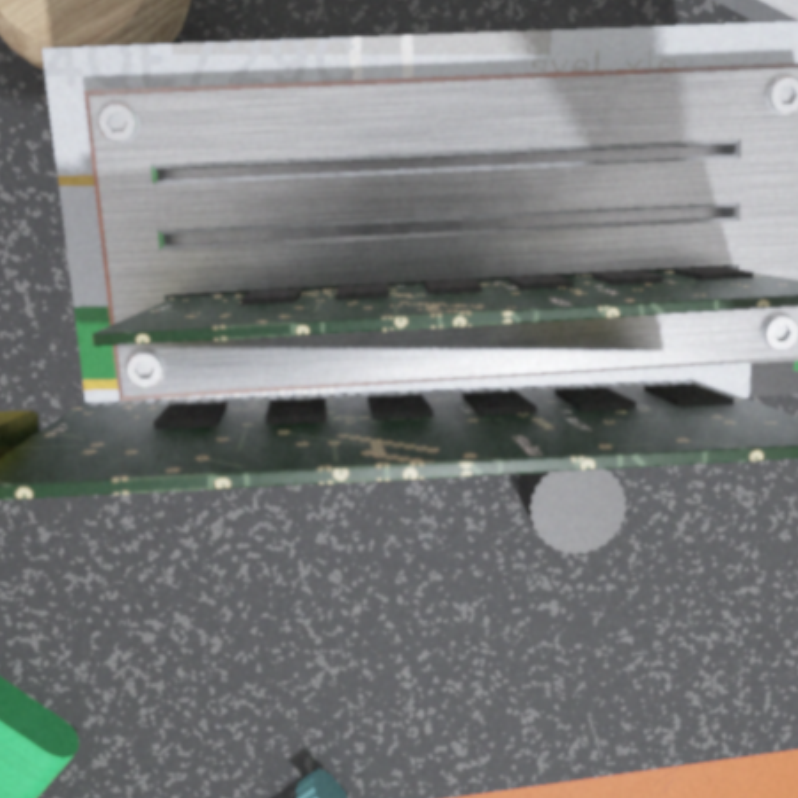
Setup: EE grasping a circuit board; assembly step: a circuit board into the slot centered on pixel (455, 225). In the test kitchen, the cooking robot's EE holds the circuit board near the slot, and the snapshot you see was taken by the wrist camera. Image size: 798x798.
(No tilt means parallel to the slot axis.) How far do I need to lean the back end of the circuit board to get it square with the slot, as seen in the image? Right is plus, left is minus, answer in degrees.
-4°

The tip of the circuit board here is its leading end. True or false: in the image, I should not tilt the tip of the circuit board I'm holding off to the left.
True

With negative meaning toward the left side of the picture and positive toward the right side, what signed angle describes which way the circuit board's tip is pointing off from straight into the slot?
-4°

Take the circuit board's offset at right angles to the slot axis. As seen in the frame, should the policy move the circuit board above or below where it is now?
Above

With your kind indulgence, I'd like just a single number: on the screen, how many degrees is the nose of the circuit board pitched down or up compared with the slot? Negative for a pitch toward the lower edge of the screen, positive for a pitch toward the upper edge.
-2°

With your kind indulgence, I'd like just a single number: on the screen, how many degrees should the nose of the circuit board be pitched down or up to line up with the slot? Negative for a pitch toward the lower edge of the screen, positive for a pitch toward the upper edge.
+2°

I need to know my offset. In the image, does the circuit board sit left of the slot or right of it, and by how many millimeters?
Left of it, 9.6 mm

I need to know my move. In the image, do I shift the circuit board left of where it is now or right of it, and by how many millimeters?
Right of it, 9.6 mm

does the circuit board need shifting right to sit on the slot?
yes

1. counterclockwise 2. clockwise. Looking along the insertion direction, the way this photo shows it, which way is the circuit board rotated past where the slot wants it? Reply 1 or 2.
2

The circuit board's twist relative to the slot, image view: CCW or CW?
CW

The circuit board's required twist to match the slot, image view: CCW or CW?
CCW
